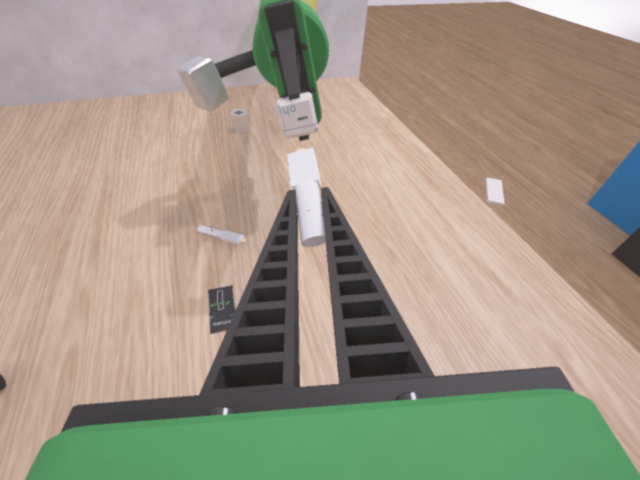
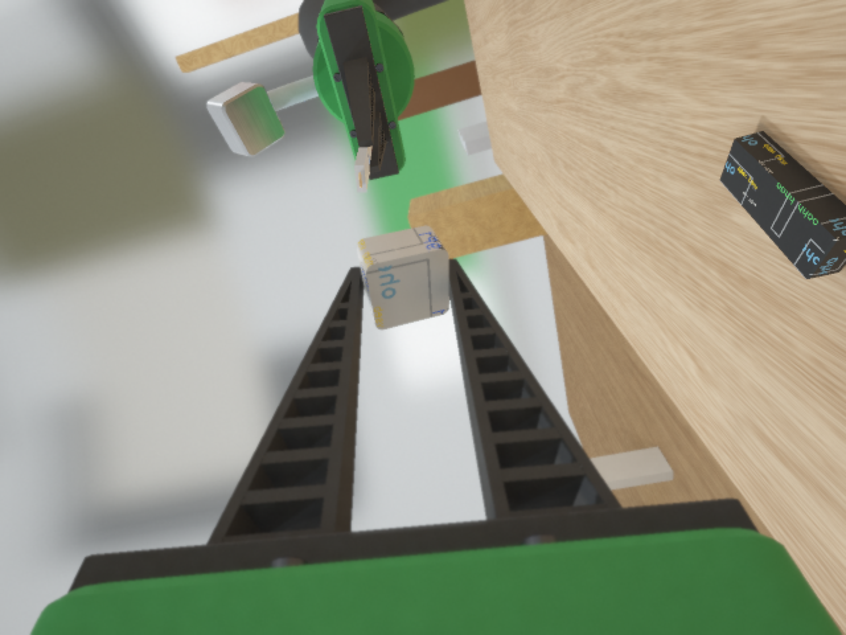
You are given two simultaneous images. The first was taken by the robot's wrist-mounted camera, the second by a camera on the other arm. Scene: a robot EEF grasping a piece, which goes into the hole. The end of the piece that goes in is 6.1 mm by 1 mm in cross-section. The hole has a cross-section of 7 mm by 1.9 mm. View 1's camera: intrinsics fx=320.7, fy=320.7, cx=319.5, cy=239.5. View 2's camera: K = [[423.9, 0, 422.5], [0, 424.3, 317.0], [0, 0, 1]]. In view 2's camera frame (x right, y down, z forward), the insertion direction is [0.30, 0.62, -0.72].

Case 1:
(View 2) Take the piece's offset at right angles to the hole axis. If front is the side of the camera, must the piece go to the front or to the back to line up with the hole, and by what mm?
To the back, 2 mm.

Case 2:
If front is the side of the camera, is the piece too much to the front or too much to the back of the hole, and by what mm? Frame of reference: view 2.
Too much to the front, 2 mm.

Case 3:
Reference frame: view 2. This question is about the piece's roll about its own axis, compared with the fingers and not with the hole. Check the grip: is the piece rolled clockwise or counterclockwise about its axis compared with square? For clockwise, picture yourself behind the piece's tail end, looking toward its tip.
Counterclockwise

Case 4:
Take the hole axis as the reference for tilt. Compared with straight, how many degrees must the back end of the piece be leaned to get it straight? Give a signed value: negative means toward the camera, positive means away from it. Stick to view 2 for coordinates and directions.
-6°

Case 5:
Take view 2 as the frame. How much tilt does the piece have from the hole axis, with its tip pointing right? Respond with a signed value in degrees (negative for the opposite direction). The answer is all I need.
-15

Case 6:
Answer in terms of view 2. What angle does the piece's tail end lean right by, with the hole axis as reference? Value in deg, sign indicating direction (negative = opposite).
15
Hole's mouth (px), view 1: (302, 118)
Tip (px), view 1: (300, 148)
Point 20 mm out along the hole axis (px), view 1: (302, 125)
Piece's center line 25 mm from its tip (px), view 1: (305, 181)
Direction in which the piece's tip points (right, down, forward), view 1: [-0.12, -0.73, 0.67]
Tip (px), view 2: (359, 184)
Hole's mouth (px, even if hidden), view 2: (399, 270)
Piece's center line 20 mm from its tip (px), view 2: (363, 166)
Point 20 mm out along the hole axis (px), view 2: (384, 239)
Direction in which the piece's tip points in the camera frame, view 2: [0.03, 0.65, -0.76]
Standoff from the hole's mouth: 6.5 cm
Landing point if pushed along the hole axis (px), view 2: (398, 266)
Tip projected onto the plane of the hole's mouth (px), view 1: (300, 118)
